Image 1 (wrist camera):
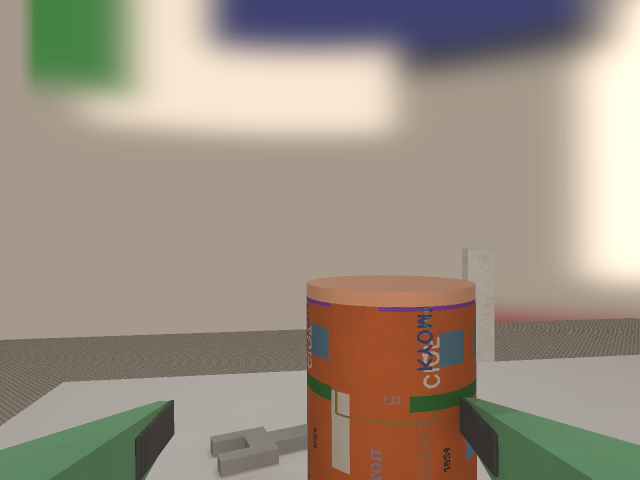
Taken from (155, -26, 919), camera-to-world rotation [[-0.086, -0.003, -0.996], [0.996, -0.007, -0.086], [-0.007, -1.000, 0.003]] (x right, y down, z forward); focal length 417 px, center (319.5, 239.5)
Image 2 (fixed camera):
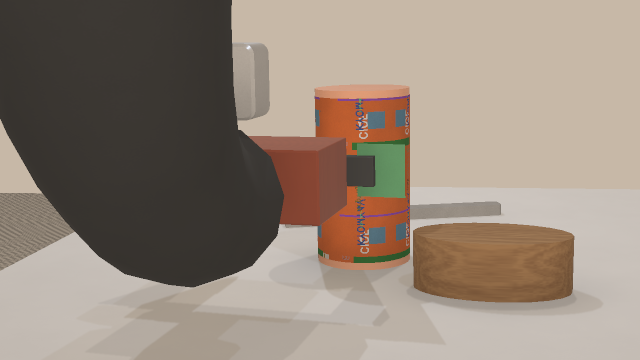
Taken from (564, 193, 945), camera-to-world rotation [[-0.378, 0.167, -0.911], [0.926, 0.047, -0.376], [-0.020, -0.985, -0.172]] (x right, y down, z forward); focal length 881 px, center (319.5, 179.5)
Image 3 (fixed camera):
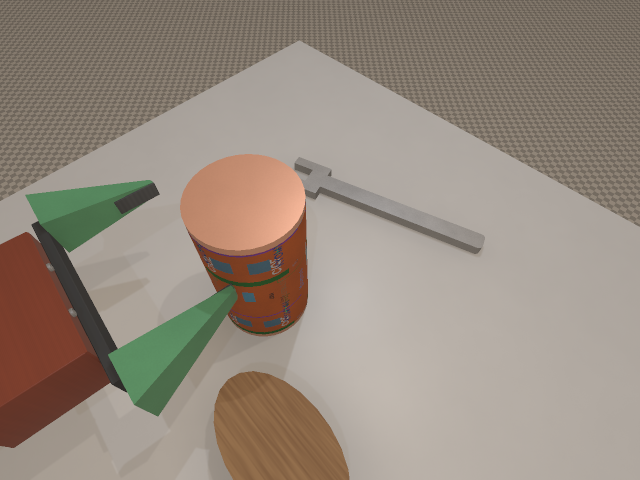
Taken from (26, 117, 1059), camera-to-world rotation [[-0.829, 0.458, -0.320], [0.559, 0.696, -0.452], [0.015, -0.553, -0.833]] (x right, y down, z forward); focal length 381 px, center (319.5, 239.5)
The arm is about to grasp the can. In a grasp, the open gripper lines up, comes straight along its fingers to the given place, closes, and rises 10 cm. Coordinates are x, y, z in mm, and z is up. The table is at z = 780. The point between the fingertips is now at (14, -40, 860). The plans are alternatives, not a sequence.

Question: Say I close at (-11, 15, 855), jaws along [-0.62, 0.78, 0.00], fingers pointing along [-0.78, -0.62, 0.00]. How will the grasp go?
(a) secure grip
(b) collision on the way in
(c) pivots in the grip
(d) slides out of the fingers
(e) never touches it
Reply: d

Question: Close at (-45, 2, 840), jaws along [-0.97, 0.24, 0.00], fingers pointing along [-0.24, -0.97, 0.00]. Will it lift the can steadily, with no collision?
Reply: No.

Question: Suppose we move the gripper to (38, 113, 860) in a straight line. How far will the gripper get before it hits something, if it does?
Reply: All the way
